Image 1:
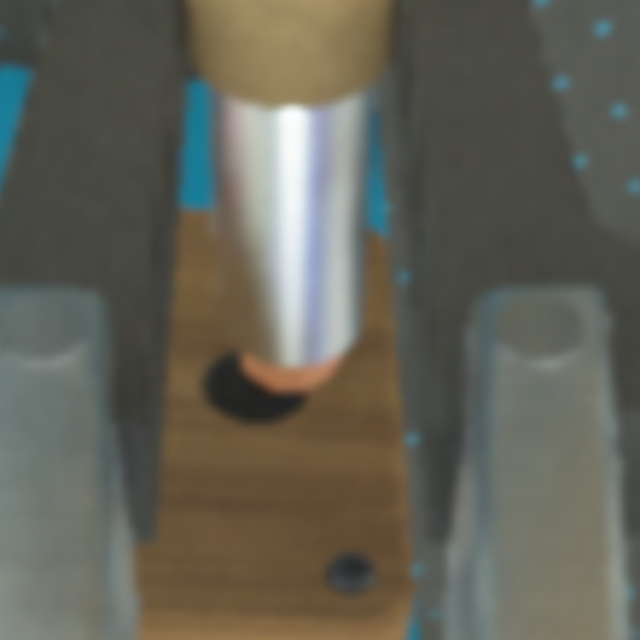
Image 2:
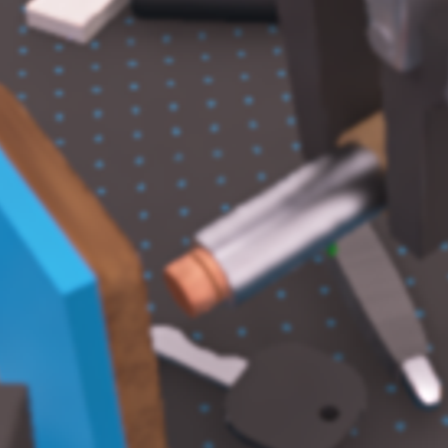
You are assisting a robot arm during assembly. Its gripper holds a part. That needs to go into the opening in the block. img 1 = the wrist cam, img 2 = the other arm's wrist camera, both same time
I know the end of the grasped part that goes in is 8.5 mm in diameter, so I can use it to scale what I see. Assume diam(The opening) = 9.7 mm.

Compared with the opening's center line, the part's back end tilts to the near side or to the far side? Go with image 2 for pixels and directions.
Near side
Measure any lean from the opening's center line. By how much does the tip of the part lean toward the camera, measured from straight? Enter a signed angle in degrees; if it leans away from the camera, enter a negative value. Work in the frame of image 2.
-2°
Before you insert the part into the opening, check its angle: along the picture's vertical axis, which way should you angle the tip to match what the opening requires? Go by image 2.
Up
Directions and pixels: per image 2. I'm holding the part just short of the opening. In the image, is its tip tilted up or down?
Down
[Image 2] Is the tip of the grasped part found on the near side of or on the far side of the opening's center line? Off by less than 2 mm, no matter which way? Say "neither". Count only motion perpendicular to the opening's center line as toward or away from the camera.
Near side
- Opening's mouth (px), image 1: (255, 385)
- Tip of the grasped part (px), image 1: (290, 354)
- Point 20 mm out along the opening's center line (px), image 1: (267, 226)
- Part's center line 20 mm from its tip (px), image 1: (290, 197)
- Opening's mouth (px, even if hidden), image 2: (118, 330)
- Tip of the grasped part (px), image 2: (178, 293)
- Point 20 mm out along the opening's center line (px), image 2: (232, 276)
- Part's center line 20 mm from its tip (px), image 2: (286, 226)
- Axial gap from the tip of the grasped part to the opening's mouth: 0.009 m
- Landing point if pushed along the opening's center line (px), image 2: (123, 320)
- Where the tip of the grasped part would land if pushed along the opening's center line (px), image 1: (284, 425)
